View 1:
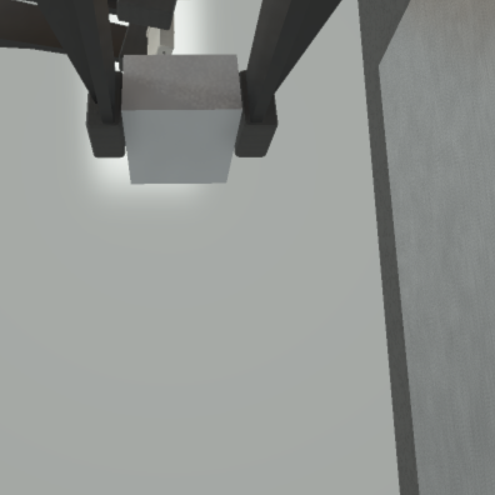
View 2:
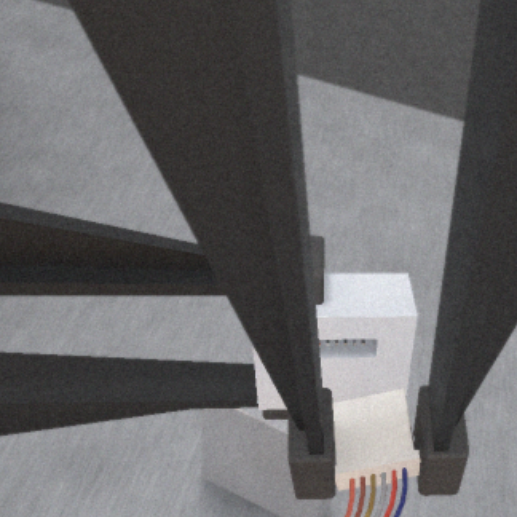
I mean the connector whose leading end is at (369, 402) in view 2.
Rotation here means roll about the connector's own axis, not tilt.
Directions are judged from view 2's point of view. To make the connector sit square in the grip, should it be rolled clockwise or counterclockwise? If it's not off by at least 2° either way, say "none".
clockwise

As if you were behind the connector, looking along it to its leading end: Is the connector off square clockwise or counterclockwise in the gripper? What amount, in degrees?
counterclockwise, 12°

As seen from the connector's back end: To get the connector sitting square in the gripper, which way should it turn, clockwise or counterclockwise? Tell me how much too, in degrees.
clockwise, 12°

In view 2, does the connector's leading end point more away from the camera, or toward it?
away

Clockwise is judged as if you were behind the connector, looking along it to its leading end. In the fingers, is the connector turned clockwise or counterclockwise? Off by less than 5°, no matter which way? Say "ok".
counterclockwise
